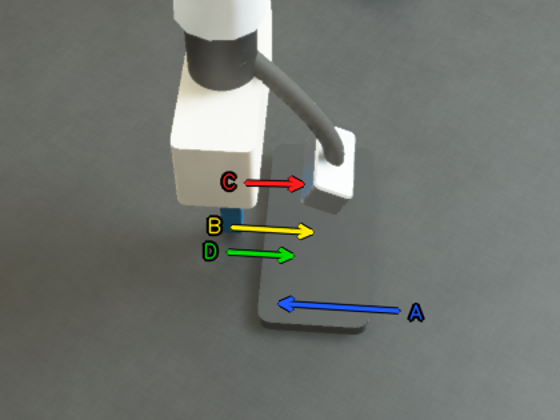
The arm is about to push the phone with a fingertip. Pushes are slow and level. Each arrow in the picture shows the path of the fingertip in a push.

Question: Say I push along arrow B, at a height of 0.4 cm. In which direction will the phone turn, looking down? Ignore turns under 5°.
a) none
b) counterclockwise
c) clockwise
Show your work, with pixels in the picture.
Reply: The push goes from (232, 227) to (310, 232).
In the picture, it goes mostly right.
The center of mass is at (318, 233).
The push's line passes through the center of mass.
Pushing right, through the center of mass, slides it with almost no turn.
Answer: a
